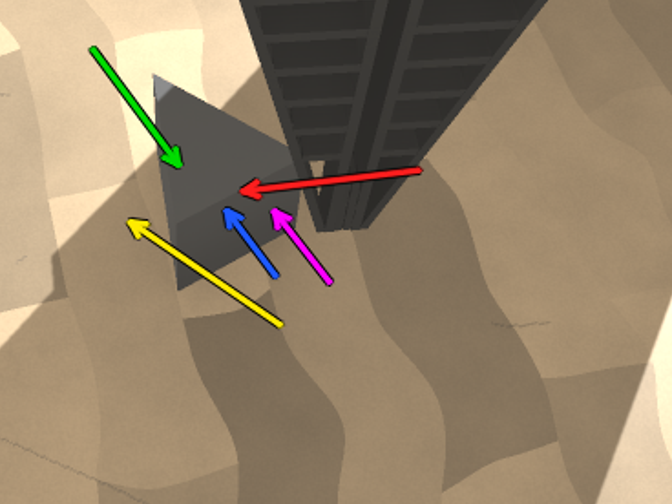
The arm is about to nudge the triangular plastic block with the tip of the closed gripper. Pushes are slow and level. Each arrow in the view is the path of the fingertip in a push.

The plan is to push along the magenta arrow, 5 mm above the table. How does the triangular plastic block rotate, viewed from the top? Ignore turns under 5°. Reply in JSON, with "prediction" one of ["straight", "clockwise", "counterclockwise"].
{"prediction": "counterclockwise"}
